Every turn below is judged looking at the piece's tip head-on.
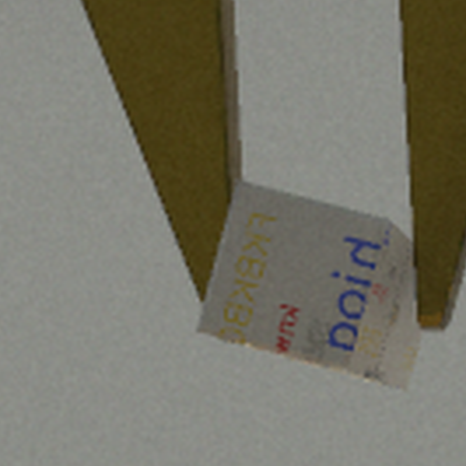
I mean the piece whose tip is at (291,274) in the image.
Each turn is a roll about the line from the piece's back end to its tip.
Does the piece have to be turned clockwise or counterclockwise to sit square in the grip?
Counterclockwise

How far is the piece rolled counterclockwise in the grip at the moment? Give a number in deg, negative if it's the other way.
-18
